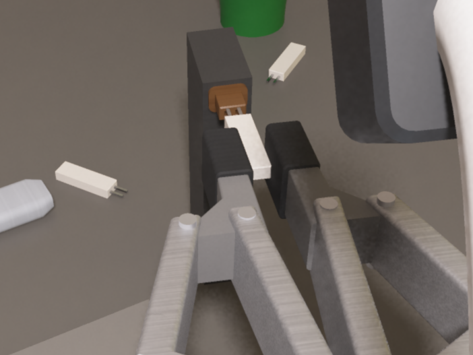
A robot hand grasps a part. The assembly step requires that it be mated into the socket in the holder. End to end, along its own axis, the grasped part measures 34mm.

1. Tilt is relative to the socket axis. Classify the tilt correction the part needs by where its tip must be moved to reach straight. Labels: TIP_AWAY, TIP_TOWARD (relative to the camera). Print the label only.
TIP_TOWARD

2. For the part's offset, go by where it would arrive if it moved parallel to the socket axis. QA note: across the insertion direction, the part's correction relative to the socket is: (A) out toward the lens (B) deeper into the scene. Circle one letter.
B

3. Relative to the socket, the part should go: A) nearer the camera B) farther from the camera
B

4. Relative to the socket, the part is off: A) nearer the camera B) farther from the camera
A
